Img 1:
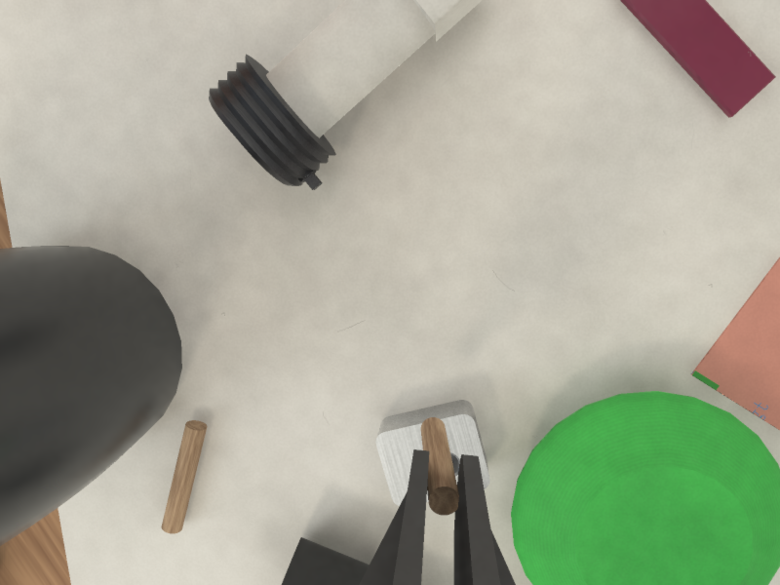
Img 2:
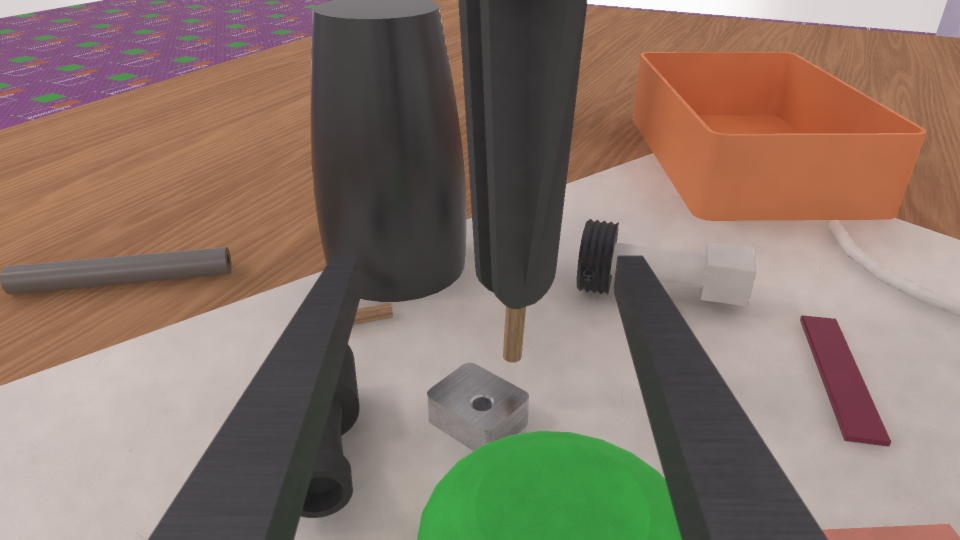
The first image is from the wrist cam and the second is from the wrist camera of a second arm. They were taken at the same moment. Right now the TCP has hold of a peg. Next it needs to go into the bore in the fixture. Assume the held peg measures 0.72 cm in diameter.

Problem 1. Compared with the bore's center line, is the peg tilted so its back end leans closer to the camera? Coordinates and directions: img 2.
Yes
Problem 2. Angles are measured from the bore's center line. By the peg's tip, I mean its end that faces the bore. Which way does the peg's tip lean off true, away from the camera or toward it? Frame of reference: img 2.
Away
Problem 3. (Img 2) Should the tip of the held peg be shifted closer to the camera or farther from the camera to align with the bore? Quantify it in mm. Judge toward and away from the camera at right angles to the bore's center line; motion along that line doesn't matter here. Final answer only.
13.5 mm closer
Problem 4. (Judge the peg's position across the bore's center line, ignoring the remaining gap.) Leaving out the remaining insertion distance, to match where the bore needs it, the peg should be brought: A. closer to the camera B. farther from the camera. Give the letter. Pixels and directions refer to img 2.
A
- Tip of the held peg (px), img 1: (433, 428)
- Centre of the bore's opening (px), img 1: (447, 465)
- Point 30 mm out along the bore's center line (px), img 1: (447, 516)
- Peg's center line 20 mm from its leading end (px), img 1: (437, 460)
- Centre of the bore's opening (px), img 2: (482, 402)
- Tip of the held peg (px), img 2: (512, 356)
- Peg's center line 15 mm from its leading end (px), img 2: (514, 325)
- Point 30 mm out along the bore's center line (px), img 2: (481, 337)
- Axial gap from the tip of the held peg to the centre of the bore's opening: 11.5 mm
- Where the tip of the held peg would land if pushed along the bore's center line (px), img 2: (511, 379)
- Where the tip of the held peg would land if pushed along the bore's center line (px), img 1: (433, 414)
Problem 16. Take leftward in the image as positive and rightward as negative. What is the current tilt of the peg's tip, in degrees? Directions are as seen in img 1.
5°
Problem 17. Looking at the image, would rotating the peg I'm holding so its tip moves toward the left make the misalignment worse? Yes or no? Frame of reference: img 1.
Yes
